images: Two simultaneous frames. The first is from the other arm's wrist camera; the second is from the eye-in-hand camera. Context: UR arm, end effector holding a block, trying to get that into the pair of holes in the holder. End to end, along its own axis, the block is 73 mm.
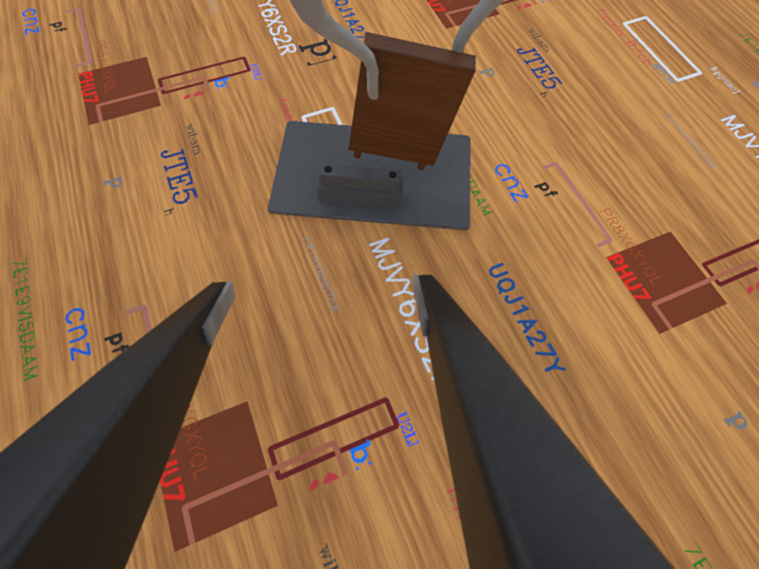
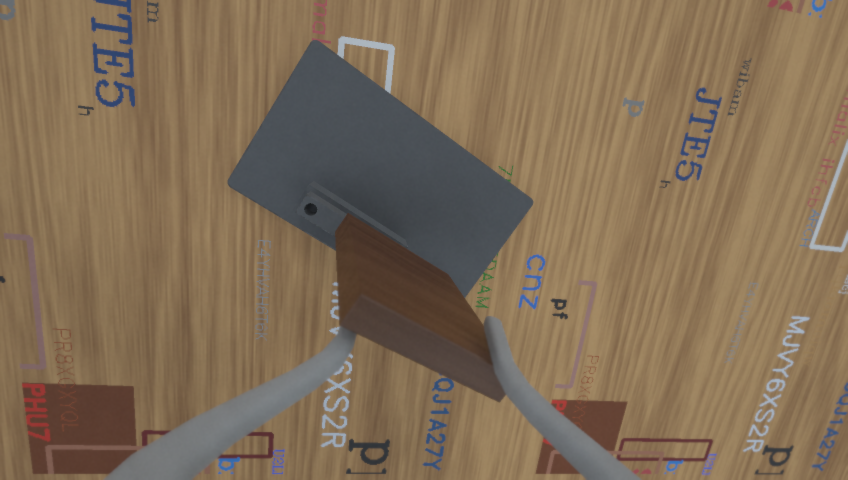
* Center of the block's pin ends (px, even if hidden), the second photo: [391, 246]

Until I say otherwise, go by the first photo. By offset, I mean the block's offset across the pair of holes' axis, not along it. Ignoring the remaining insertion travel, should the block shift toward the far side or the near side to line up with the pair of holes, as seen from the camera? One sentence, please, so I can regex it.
It should shift toward the near side.
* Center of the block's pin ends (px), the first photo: [389, 162]
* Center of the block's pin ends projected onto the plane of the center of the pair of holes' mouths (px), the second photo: [390, 243]
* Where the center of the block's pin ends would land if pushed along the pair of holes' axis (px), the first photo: [388, 166]

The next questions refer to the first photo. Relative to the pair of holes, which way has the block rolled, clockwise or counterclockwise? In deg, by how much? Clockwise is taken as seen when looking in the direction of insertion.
Clockwise, 1°
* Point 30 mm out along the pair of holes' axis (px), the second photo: [345, 254]

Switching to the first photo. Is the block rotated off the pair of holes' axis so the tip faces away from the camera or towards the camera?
Away

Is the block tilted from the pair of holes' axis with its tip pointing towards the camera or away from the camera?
Away

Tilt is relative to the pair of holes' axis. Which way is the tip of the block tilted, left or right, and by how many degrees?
Left, 8 degrees
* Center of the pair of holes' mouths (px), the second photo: [350, 234]
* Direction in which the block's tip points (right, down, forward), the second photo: [-0.22, -0.33, 0.92]
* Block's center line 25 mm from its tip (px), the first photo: [398, 131]

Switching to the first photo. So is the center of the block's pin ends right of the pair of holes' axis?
Yes

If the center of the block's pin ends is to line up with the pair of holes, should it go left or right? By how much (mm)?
Left, 16.0 mm

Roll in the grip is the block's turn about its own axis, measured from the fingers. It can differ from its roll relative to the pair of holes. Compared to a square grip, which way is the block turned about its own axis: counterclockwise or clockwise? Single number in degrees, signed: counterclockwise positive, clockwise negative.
-24
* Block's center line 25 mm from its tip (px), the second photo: [402, 271]
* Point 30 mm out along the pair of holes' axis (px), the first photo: [359, 133]
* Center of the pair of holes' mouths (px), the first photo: [360, 171]
